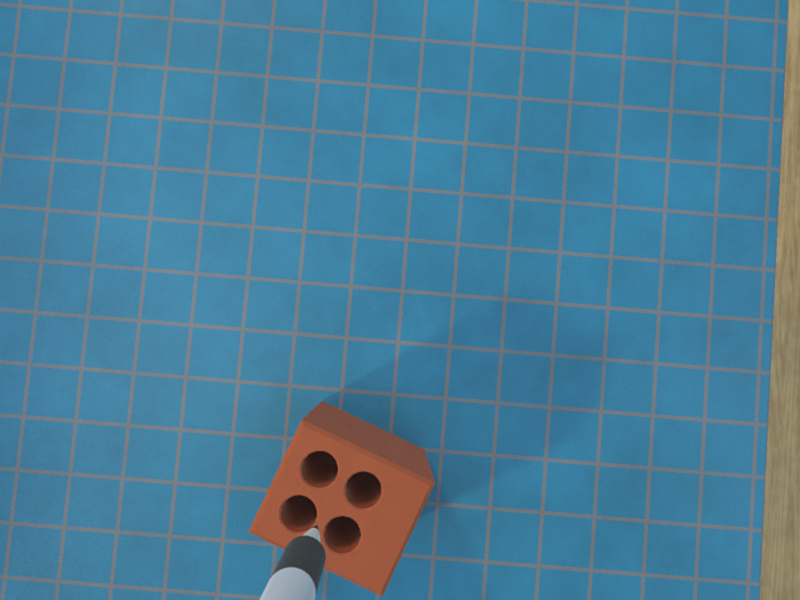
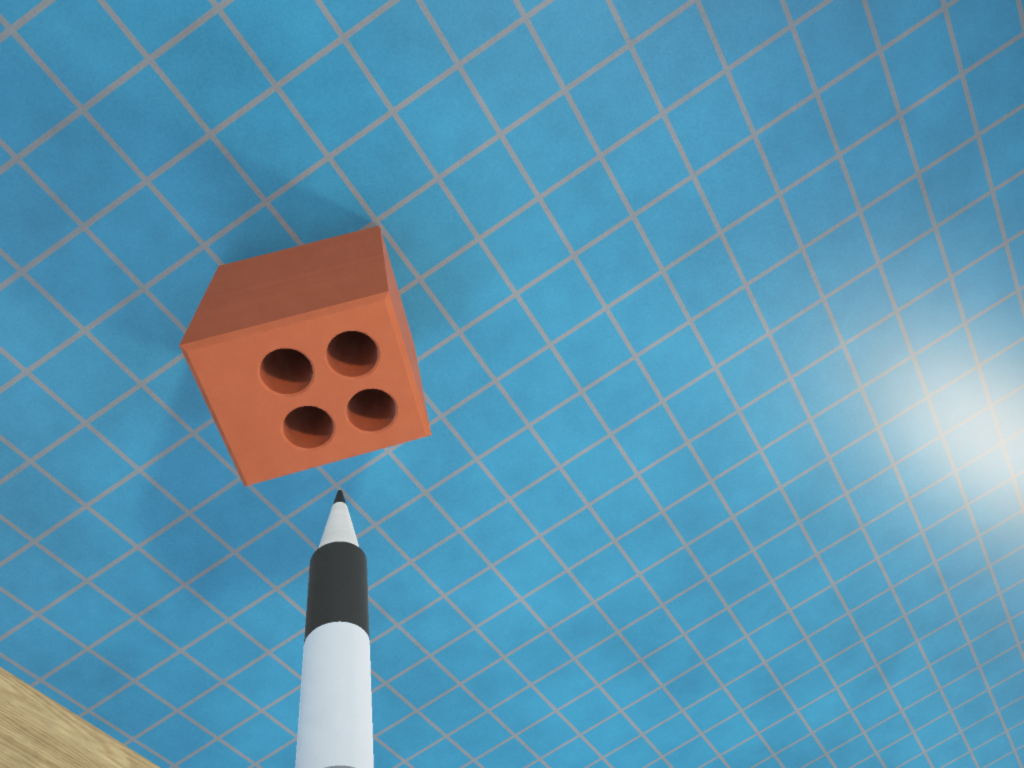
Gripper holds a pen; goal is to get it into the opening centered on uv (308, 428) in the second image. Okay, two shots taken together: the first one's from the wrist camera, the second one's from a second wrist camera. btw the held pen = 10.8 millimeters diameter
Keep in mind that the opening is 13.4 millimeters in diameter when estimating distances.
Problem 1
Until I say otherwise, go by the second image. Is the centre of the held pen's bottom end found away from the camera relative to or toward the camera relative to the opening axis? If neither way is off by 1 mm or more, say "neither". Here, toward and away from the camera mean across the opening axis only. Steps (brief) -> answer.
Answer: The second image: leading end at [339, 491], opening at [308, 428]
The first image: leading end at [316, 527], opening at [363, 490]
Let g be the gap along the axis, d the offset away from the second image's camera, and s the offset to the right in the second image
s ≈ 8.4 mm
In the second image it looks 13.4 mm out along the axis: 0.5 g + 0.87 d - 0.03 s = 13.4
In the first image it looks 12.3 mm out along the axis: 0.25 g - 0.78 d - 0.57 s = 12.3
Solving: g = 42.0 mm, d = -8.4 mm
So: Toward
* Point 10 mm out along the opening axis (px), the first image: [362, 497]
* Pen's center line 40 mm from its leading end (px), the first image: [294, 582]
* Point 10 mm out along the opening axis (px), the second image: [306, 447]
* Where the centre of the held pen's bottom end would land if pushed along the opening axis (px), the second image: [341, 402]
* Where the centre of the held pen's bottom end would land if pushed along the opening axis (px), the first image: [330, 490]

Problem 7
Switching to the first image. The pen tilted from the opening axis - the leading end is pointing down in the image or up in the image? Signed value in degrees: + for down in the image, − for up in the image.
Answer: 0
